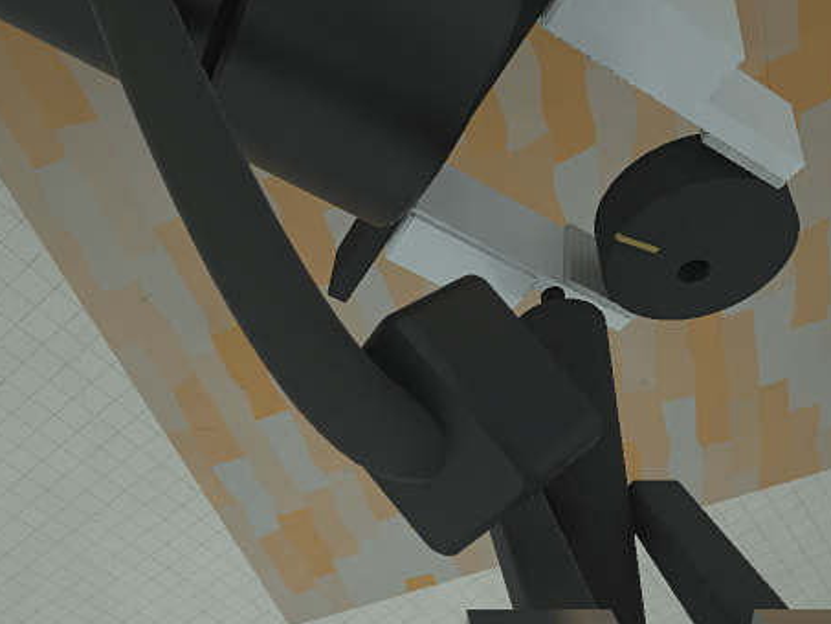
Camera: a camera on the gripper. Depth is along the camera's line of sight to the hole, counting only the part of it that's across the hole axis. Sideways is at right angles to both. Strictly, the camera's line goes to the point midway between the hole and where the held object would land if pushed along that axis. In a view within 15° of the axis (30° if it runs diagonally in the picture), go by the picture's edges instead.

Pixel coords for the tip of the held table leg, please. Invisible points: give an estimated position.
(552, 294)

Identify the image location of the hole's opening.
(693, 272)

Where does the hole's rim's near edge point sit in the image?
(692, 261)

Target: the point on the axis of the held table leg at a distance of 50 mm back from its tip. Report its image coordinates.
(577, 463)

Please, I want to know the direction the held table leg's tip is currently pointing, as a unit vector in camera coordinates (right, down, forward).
[0.00, -0.87, 0.49]

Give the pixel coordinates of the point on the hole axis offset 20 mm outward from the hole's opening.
(710, 335)

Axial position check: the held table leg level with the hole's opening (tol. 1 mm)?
yes

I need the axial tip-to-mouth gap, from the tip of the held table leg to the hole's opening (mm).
0.2 mm

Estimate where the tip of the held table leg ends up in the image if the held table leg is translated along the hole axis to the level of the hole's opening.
(552, 293)

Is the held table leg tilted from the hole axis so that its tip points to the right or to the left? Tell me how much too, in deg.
0 degrees

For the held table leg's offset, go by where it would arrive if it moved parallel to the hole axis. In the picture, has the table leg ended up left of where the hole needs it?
Yes

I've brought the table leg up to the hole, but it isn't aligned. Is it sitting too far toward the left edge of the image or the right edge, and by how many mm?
The left edge, 32.9 mm
